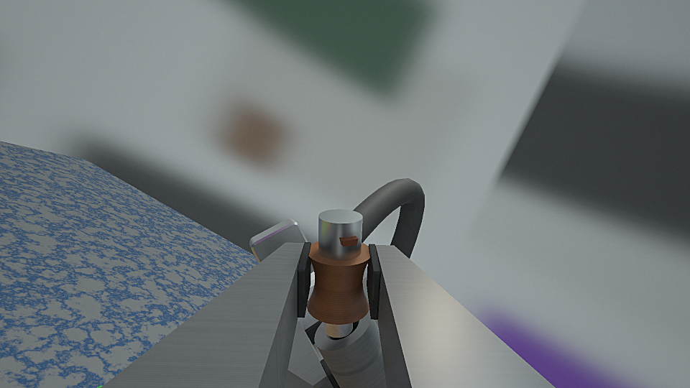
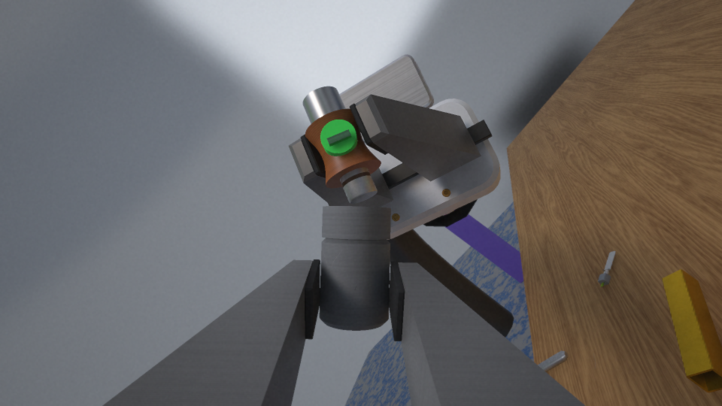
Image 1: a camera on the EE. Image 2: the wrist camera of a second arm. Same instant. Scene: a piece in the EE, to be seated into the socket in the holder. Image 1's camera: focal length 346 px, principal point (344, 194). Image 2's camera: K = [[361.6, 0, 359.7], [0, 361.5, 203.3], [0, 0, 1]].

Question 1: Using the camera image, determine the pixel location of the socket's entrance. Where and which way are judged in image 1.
(342, 326)
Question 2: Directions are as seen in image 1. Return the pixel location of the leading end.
(337, 328)
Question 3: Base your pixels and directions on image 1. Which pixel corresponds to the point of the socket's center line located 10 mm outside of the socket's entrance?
(331, 305)
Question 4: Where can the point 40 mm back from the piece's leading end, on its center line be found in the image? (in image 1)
(340, 223)
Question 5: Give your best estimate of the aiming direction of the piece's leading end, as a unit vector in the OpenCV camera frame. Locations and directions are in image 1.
[-0.03, 0.96, 0.26]
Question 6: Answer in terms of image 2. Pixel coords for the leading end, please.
(363, 197)
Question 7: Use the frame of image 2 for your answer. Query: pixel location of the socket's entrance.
(356, 207)
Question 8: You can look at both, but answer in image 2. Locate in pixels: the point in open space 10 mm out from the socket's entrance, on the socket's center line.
(357, 178)
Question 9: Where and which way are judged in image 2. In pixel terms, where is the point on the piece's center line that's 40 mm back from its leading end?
(323, 104)
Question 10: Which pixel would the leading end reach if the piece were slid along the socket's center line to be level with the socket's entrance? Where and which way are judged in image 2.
(363, 208)
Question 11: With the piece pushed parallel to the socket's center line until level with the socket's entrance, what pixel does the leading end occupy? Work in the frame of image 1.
(341, 336)
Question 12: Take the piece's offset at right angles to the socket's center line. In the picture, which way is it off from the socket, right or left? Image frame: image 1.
left
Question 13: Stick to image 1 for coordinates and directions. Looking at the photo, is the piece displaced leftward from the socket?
Yes
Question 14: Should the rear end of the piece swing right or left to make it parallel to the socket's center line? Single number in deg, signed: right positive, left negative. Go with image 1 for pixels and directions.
-25.0
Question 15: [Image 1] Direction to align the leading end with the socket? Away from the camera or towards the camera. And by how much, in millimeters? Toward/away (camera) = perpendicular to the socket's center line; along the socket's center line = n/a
away, 5.3 mm
